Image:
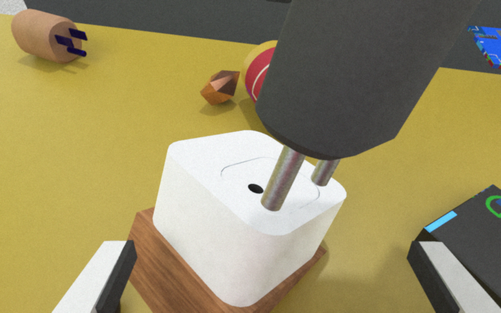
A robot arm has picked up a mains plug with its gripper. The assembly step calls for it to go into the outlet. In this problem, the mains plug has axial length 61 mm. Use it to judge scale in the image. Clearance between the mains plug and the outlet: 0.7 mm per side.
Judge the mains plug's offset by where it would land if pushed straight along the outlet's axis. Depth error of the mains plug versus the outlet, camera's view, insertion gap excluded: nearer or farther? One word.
nearer

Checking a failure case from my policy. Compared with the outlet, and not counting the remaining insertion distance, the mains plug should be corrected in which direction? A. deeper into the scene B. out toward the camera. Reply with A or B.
A

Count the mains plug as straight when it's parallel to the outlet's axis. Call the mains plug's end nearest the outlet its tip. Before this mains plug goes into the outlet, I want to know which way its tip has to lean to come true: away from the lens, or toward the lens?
Toward the lens
